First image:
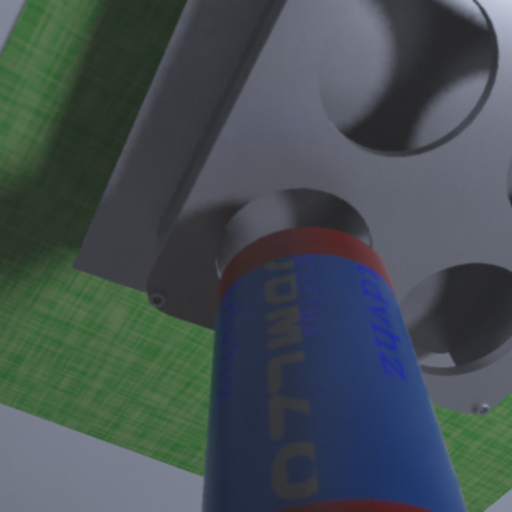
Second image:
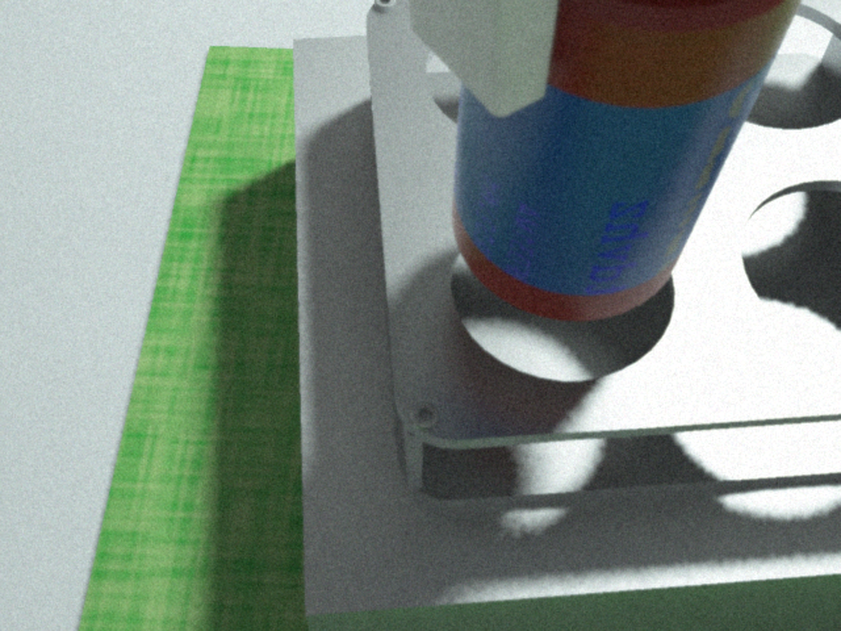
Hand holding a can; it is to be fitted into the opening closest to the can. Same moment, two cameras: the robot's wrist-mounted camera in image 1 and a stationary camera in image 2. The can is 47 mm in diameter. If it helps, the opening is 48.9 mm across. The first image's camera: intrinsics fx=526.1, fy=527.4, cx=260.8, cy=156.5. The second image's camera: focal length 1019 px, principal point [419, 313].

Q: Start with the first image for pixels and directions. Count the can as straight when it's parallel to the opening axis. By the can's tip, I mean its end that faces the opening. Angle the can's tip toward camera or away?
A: away
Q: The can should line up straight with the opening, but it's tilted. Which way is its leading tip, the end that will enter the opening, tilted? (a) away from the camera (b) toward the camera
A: b
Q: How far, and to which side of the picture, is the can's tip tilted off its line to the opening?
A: 4° to the right
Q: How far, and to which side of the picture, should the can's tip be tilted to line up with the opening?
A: 4° to the left
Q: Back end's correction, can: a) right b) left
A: a
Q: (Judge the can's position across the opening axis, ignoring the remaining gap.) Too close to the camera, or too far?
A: Too close.
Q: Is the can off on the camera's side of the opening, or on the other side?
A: the camera's side
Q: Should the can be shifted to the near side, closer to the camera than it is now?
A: No
